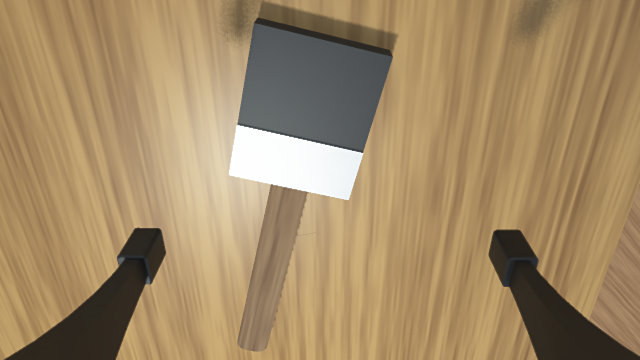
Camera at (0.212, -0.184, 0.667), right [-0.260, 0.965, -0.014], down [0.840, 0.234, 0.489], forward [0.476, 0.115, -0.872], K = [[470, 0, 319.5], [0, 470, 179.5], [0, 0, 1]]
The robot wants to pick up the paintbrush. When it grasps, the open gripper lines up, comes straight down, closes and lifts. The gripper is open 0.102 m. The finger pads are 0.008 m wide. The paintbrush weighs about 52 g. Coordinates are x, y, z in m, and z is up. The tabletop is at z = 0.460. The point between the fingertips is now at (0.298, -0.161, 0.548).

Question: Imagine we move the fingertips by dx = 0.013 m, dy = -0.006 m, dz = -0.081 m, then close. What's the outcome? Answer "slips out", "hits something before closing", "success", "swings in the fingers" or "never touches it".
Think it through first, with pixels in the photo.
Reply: Open fingertips: (200, 157) and (415, 158)
Their height above the table: 0.007 m
Way in: clear.
The fingers overlap it by 0.006 m from their tips.
Width at the pads: 0.062 m
Once gripped, the pads press on it about 15° from head-on.
Weight: about 52 g
Center of mass: (290, 179), 0.013 m horizontally from the middle of where it's gripped
The pads can hold that.
Answer: success

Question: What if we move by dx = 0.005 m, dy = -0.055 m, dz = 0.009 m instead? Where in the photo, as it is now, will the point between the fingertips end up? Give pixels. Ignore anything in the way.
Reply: (137, 232)

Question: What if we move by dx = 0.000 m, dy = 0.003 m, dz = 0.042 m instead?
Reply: (336, 351)
